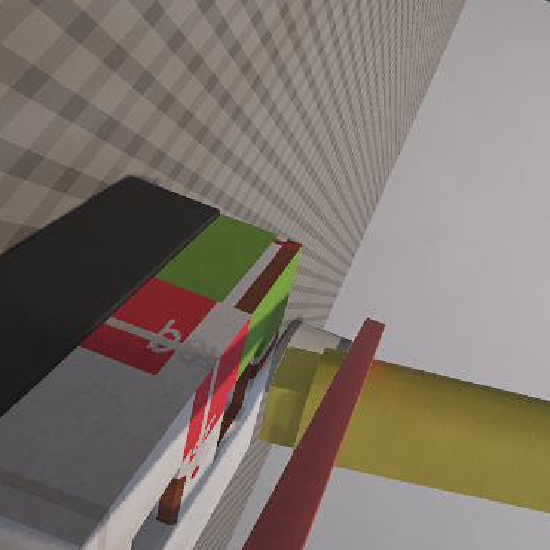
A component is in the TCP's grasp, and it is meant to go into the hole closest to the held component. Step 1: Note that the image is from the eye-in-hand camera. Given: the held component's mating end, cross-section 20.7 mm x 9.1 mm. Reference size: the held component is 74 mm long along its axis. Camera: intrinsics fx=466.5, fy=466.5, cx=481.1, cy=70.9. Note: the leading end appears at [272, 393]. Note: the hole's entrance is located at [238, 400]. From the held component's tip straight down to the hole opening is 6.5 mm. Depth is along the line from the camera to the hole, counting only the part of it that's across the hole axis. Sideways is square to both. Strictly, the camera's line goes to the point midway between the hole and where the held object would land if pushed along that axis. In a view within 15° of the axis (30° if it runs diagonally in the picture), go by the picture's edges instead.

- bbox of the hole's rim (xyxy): [215, 344, 261, 458]
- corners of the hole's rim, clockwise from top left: [261, 344], [245, 408], [215, 458], [230, 391]
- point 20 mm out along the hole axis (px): [320, 432]
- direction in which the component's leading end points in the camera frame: [-0.95, -0.29, -0.09]
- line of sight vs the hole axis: 79 degrees
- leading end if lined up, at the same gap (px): [265, 410]
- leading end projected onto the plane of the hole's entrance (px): [246, 383]
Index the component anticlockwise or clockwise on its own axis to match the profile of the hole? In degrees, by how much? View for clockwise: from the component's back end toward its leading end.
3 degrees clockwise
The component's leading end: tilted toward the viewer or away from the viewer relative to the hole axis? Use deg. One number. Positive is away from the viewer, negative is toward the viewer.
-2
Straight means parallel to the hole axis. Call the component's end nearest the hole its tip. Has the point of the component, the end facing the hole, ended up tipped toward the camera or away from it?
Toward the camera
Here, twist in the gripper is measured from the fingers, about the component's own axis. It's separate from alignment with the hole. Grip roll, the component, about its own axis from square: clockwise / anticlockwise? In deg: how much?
23 degrees anticlockwise
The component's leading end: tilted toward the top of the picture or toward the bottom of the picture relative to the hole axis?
down
